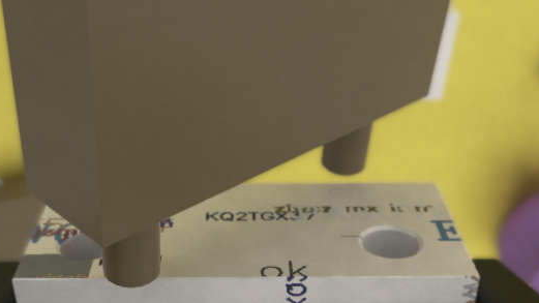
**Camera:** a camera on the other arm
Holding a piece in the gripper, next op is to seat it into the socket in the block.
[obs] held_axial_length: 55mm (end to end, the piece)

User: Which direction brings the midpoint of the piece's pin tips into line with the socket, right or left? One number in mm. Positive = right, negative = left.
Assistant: -1

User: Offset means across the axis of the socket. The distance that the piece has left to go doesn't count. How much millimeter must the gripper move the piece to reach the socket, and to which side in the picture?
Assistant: 1 mm to the left
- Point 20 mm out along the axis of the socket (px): x=238, y=117
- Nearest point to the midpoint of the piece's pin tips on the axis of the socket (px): x=239, y=229

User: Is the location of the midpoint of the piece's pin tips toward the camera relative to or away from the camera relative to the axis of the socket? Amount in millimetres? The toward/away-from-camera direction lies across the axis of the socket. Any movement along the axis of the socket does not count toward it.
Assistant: Away, 5 mm
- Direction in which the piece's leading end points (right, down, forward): [-0.07, 0.78, 0.63]

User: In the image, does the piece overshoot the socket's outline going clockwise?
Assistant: No.

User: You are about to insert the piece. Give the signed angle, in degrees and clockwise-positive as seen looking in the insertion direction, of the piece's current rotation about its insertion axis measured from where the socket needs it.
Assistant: -45°
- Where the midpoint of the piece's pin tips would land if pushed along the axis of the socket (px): x=249, y=225
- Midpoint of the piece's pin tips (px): x=249, y=213
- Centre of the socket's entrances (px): x=240, y=242
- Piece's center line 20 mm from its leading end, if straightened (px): x=248, y=89
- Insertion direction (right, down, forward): [0.00, 0.83, 0.56]
